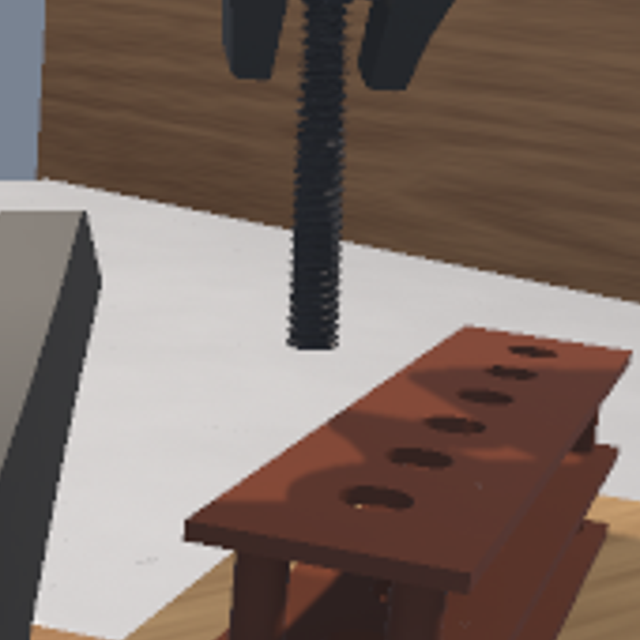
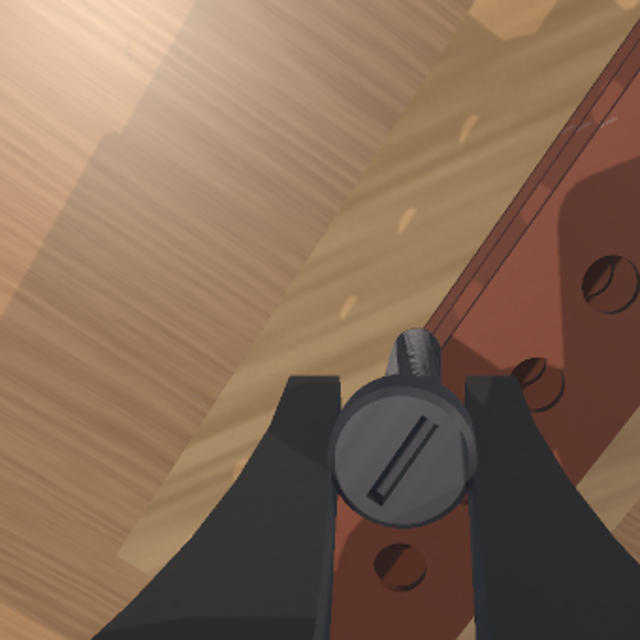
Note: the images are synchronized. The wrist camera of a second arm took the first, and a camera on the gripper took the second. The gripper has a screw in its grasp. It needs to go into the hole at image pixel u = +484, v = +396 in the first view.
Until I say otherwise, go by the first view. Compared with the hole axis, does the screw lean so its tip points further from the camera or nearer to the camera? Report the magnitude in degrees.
further, 1 degree
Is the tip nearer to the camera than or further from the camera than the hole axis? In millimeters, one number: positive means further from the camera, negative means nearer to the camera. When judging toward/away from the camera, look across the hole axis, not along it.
-15.0
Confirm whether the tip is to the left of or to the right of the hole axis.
left
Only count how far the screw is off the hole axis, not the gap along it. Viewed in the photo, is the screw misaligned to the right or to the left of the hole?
Left
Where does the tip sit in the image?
(312, 345)
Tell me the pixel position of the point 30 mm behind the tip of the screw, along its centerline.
(323, 74)
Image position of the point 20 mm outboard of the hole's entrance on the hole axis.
(503, 235)
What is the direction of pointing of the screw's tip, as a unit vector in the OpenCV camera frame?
[-0.06, 0.98, 0.21]
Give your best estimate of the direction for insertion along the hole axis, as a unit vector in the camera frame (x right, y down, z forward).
[-0.11, 0.97, 0.20]
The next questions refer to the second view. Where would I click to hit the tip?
(416, 351)
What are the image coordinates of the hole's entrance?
(611, 285)
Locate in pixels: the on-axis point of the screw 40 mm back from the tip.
(403, 449)
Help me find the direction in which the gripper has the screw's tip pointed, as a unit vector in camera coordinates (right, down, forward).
[0.04, -0.29, 0.95]
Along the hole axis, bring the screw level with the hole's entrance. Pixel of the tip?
(415, 340)
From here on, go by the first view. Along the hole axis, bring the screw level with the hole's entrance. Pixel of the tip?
(306, 409)
